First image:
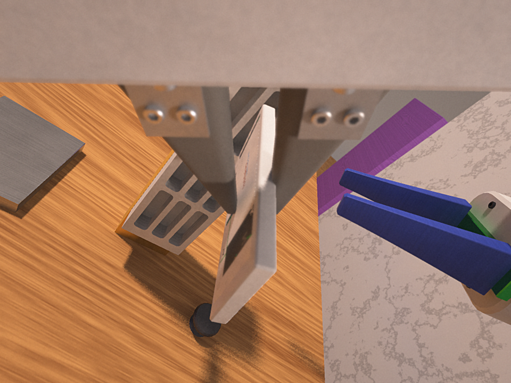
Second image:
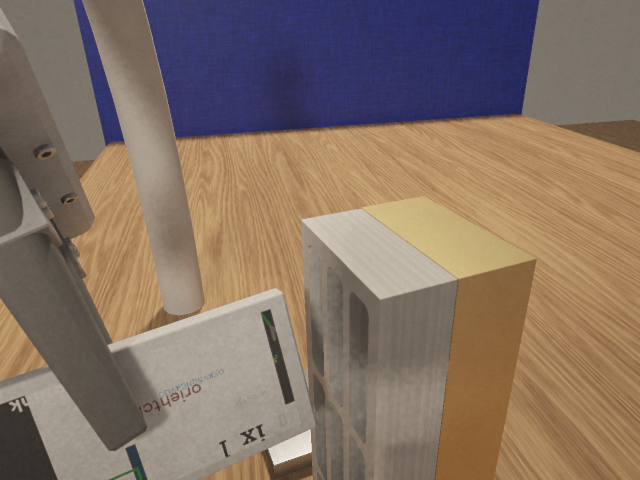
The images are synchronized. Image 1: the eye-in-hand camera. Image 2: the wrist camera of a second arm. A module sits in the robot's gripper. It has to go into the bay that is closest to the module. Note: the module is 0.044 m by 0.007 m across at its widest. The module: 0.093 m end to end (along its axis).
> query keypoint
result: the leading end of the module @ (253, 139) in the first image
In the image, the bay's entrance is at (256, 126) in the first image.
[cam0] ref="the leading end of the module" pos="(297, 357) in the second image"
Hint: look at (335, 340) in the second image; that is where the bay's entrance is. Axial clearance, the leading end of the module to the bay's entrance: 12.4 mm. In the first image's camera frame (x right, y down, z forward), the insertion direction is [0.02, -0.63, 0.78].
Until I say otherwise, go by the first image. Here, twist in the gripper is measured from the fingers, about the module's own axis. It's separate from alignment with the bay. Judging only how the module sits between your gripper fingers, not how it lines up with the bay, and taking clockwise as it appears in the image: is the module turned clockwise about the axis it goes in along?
Yes
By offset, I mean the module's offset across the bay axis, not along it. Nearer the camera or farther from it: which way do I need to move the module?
Nearer the camera.
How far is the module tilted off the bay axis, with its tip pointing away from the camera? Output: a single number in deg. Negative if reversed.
-6
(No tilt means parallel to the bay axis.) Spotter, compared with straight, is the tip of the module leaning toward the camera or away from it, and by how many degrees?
Toward the camera, 6°
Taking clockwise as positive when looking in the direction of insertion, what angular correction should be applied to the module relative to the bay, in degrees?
17°
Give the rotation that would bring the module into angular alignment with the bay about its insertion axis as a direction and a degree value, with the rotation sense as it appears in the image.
clockwise 17 deg
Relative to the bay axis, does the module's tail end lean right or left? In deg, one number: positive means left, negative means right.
1
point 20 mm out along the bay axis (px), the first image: (255, 142)
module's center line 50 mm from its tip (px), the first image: (247, 203)
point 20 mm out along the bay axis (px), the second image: (272, 357)
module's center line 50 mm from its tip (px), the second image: (125, 426)
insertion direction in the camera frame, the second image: [0.92, -0.19, 0.34]
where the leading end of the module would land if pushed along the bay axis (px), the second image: (335, 346)
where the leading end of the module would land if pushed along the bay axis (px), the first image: (253, 129)
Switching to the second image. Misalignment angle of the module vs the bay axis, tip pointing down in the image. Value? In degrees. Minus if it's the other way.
-6
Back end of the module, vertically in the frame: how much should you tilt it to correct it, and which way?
6°, up
